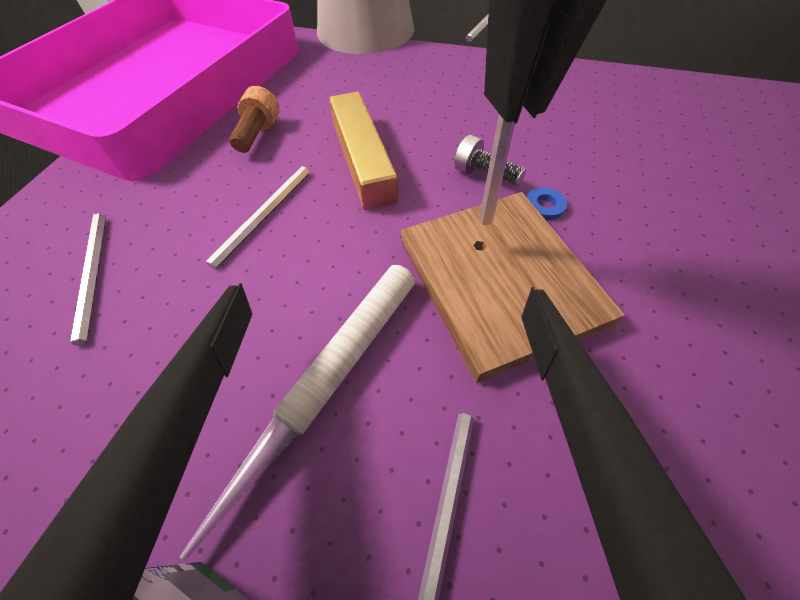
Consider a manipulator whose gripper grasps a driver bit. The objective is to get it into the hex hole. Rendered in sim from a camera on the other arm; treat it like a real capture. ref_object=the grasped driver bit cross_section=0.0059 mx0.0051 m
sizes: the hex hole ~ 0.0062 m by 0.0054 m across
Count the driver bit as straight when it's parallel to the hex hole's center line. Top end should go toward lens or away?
toward

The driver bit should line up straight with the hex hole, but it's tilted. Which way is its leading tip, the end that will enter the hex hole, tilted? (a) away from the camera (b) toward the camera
b
